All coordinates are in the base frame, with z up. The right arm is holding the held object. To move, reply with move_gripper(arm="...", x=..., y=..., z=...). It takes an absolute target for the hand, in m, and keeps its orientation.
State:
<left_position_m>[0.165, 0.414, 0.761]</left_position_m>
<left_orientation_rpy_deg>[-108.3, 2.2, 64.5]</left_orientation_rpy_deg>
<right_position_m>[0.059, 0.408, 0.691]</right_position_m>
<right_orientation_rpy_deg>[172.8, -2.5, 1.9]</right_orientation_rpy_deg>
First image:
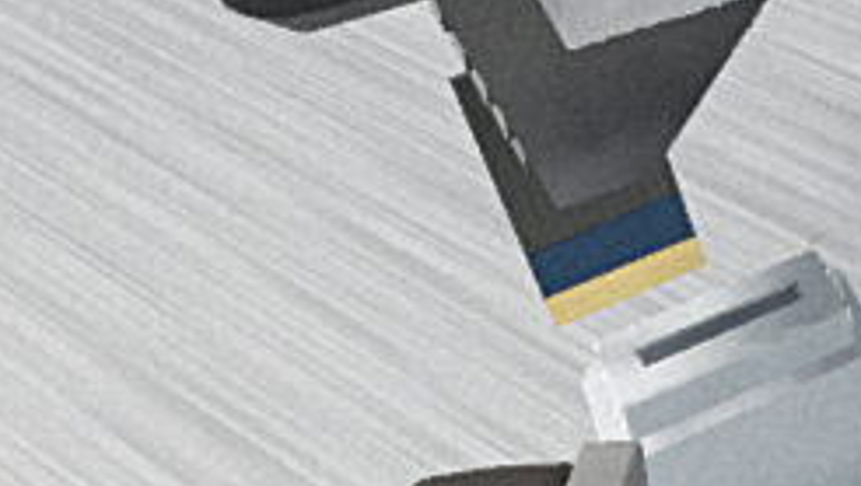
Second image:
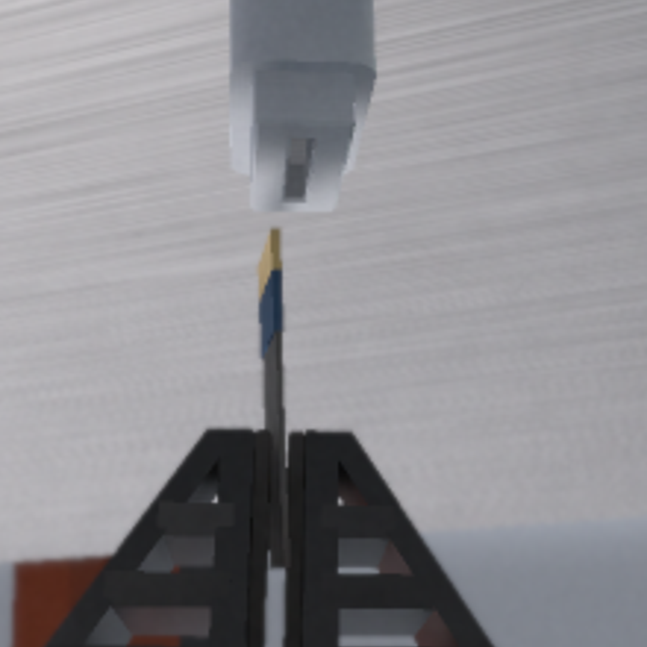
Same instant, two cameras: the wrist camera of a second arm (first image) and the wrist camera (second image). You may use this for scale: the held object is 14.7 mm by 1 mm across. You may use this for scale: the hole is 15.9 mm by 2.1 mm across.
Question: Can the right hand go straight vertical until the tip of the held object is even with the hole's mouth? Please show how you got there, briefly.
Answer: Now at [0.059, 0.408, 0.691]
Move by [0.000, 0.000, -0.006]
x: 0.059 + 0.000 = 0.059
y: 0.408 + 0.000 = 0.408
z: 0.691 - 0.006 = 0.685
Answer: move_gripper(arm="right", x=0.059, y=0.408, z=0.685)
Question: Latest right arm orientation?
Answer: [172.8, -2.5, 1.9]
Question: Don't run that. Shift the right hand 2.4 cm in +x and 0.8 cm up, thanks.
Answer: move_gripper(arm="right", x=0.083, y=0.408, z=0.699)
